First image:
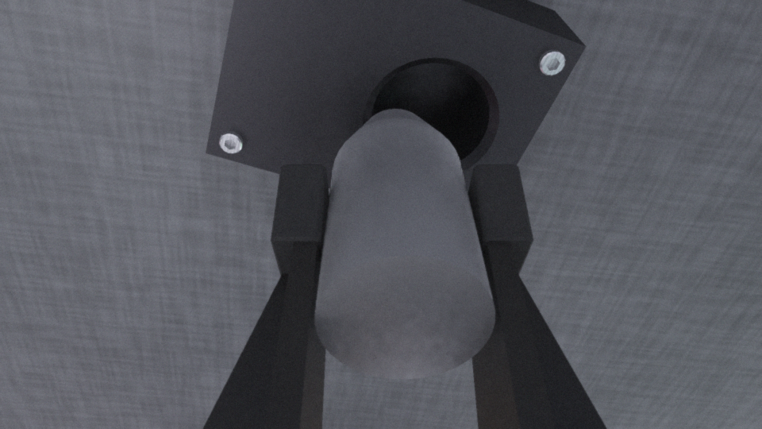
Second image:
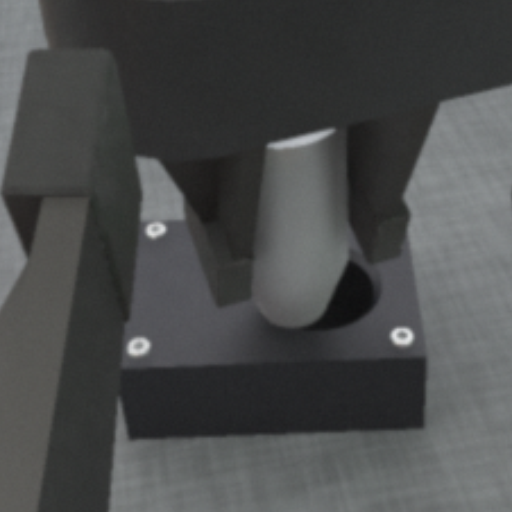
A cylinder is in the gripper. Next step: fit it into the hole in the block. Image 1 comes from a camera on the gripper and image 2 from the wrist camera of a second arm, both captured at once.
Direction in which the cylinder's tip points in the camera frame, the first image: [0.00, -0.60, 0.80]
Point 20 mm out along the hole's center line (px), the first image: (438,168)
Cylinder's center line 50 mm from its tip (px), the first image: (402,285)
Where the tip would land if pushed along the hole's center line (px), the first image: (394,139)
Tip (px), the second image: (293,303)
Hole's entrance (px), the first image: (430,123)
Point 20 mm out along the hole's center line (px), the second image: (316,224)
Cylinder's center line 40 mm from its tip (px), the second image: (285,176)
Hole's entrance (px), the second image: (318,284)
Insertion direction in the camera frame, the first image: [0.00, -0.60, 0.80]
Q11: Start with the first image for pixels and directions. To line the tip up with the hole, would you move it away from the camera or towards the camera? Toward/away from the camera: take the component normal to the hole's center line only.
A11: Towards
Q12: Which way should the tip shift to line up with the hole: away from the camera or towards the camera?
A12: Towards
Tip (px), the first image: (394,139)
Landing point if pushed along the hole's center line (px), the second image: (293,304)
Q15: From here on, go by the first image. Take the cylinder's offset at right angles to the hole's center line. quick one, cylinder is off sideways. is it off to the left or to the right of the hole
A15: to the left
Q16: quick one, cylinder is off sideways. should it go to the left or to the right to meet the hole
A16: to the right
